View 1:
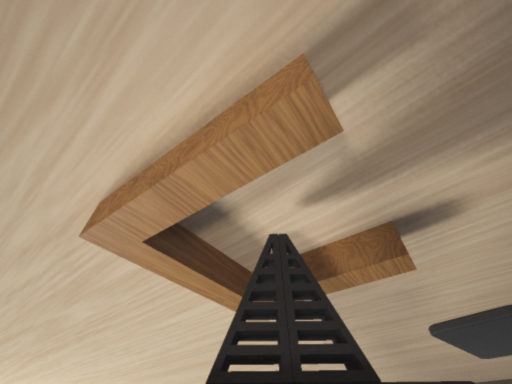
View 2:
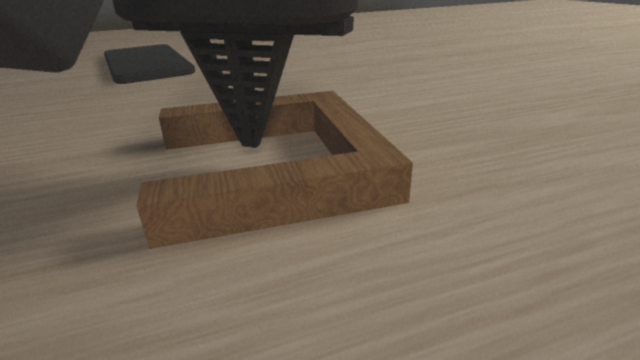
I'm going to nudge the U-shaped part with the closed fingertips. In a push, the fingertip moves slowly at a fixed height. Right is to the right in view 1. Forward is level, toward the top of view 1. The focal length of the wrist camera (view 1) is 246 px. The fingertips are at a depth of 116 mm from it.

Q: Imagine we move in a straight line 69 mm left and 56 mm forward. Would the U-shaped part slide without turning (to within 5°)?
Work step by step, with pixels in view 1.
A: The push goes from [277, 236] to [65, 129].
In view 1, it goes mostly left.
The center of mass is at [243, 245].
The push's line passes above the center of mass.
Pushing left, above the center of mass, turns it counterclockwise.
Answer: No

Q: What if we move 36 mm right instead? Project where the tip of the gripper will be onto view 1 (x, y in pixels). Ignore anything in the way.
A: [355, 236]

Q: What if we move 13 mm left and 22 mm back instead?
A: [251, 261]
